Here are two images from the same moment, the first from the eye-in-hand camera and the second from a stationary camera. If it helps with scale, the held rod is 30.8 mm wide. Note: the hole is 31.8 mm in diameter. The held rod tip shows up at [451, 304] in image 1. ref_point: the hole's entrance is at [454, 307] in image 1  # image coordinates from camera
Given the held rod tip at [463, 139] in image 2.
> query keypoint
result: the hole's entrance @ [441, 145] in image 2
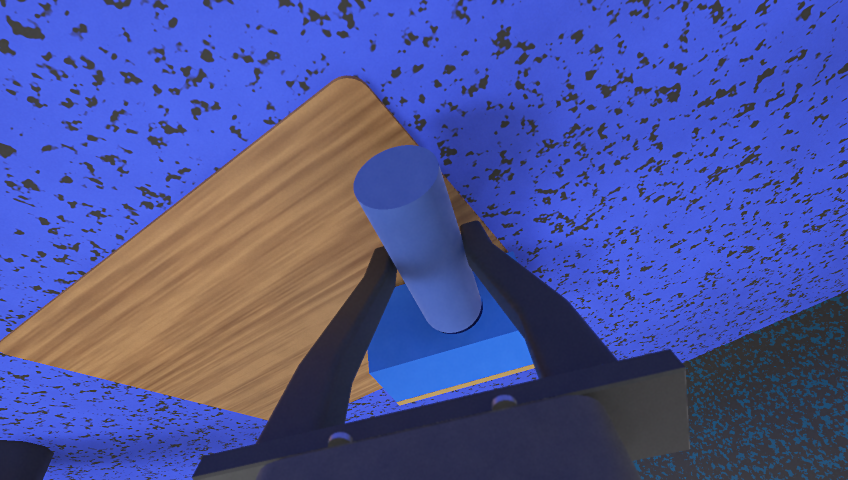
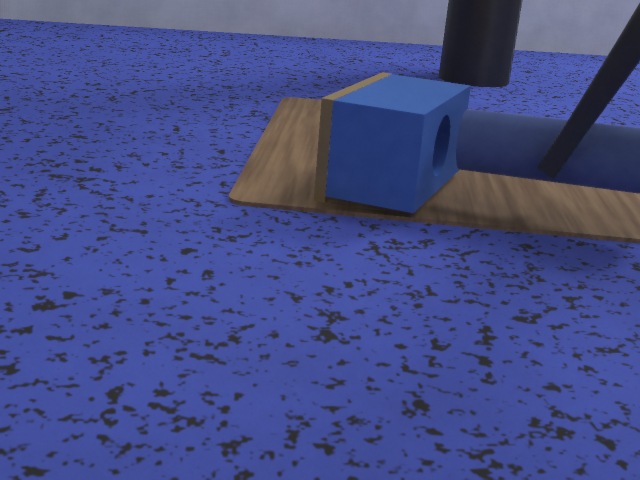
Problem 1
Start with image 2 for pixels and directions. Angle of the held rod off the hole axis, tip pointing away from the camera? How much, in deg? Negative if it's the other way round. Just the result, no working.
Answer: 1

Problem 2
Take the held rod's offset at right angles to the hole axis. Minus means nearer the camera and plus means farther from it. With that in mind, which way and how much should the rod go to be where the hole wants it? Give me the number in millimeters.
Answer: +1 mm

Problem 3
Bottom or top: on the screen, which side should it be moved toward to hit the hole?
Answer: bottom

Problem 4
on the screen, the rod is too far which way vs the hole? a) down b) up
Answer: b

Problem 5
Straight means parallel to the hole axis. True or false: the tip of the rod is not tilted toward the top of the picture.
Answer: True

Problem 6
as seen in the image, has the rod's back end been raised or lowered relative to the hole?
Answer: it's been raised.
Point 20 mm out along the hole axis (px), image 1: [446, 287]
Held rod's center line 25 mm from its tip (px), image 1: [441, 280]
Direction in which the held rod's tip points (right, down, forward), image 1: [0.26, 0.61, 0.75]
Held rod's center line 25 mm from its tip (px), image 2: [513, 145]
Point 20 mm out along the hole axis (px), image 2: [479, 151]
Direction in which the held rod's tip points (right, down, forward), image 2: [-0.93, -0.16, 0.34]
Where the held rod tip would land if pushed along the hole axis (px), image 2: [442, 135]
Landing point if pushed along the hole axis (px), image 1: [456, 315]
